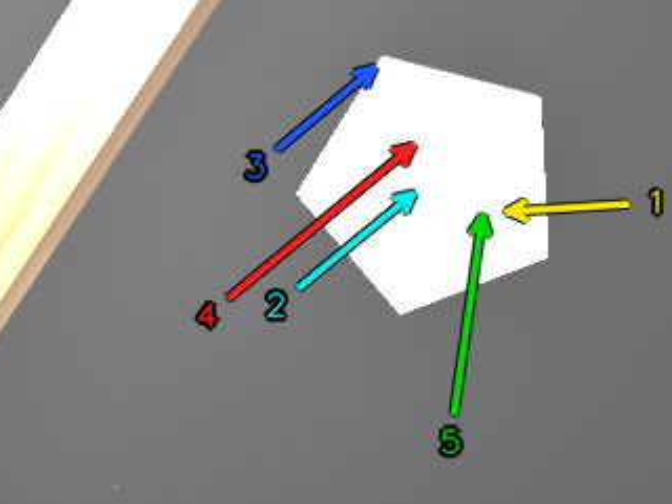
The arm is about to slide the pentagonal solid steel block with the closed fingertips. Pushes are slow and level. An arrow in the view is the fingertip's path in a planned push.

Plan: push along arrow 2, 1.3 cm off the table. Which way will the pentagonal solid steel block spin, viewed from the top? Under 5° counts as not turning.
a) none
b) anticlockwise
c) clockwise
a
